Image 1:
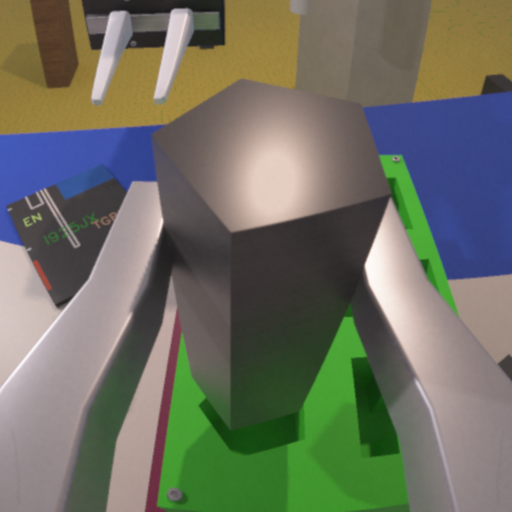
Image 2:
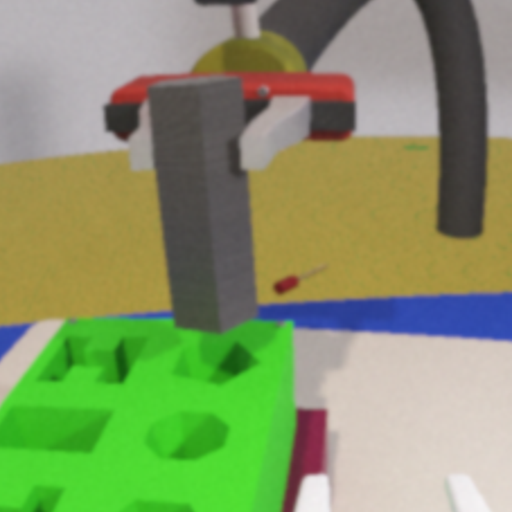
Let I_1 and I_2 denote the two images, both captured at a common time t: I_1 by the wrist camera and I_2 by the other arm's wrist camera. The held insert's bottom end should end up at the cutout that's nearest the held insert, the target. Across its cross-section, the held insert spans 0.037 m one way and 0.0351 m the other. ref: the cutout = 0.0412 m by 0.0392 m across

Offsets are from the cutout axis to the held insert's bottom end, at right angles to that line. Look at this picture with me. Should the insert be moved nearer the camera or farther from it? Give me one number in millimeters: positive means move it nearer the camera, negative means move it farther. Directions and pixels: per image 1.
+3 mm

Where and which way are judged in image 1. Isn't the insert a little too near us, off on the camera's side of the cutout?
No

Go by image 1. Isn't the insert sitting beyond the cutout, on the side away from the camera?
Yes

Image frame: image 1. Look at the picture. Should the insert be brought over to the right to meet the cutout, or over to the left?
right

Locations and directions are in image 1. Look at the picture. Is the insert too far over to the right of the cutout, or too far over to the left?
left

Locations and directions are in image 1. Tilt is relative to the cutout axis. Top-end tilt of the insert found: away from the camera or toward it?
The top end is tilted 2.1° toward the camera.

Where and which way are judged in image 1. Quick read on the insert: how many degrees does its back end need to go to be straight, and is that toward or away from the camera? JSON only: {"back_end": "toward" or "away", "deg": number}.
{"back_end": "away", "deg": 2.1}

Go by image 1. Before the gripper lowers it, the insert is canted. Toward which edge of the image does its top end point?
Right
